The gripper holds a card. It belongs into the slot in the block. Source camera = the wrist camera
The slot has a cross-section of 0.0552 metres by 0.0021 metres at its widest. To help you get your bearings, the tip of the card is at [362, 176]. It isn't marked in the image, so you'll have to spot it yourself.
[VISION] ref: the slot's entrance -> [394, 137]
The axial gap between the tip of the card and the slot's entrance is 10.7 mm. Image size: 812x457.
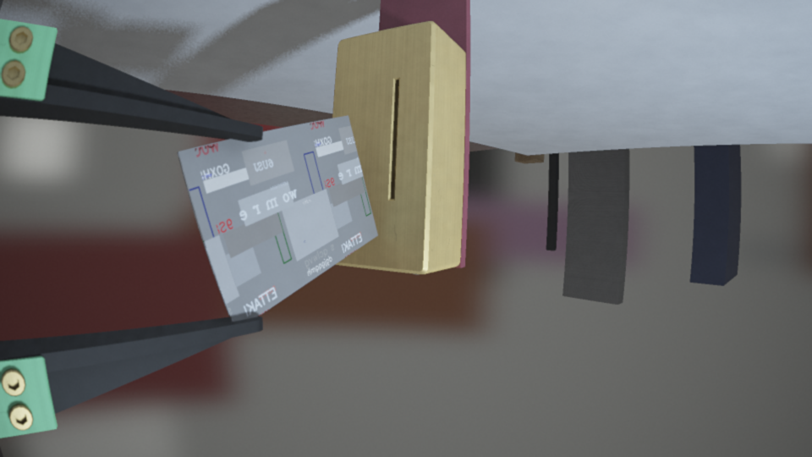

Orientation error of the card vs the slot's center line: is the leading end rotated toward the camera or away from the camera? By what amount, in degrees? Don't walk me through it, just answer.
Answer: 6.6 degrees away
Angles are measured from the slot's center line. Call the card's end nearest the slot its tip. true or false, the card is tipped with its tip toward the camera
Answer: false
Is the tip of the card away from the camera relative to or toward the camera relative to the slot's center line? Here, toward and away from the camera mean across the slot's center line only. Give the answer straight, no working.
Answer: Away
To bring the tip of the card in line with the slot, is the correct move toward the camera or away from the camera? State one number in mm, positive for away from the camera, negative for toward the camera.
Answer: -3.8
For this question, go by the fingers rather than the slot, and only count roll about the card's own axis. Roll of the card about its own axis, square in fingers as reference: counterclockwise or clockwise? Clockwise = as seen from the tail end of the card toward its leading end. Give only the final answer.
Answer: Counterclockwise
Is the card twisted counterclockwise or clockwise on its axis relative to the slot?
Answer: Counterclockwise
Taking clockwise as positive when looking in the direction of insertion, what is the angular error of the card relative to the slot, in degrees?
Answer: -7.6°
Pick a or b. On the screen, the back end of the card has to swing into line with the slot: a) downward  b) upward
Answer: b
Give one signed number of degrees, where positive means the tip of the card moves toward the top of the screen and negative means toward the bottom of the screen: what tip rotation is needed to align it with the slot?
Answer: -16.9
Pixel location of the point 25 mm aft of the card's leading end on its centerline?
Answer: [328, 190]
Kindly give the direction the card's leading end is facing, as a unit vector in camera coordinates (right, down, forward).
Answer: [0.44, -0.32, 0.84]
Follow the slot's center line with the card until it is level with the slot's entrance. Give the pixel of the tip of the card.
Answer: [375, 178]
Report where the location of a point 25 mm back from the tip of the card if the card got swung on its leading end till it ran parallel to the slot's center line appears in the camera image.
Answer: [325, 170]
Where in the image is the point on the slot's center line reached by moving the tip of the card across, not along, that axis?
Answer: [381, 133]
